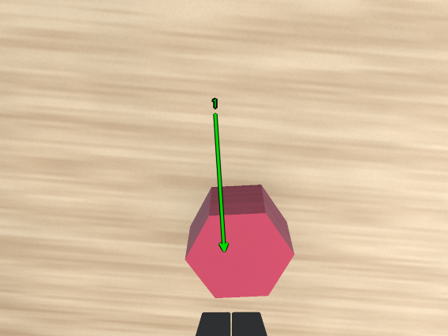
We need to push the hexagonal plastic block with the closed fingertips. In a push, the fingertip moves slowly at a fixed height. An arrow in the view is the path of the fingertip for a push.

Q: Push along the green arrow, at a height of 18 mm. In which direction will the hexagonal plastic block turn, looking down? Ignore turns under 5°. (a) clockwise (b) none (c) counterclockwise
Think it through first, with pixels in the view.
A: The push goes from (215, 114) to (224, 250).
In the view, it goes mostly down.
The center of mass is at (238, 239). Projected to the push's height, it's at (239, 247).
The push's line passes left of the center of mass.
Pushing down, left of the center of mass, turns it counterclockwise.
Answer: c
